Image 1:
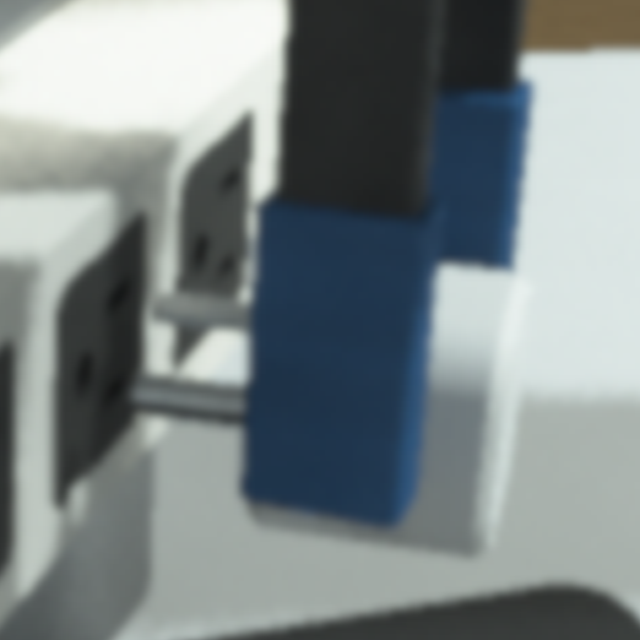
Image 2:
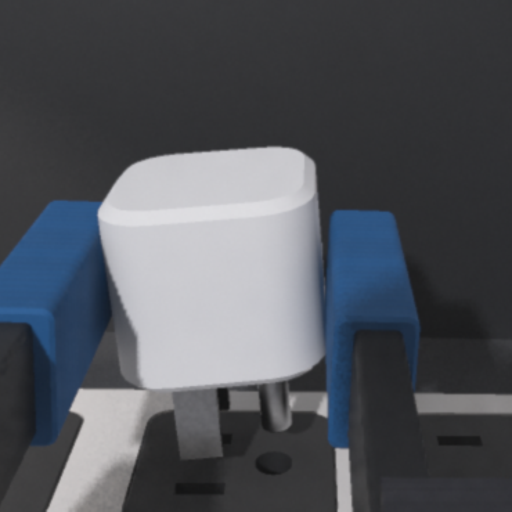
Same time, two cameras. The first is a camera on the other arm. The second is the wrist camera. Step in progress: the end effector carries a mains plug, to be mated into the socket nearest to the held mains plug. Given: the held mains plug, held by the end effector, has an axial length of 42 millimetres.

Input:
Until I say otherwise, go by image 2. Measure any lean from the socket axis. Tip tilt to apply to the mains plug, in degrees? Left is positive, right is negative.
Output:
+7°
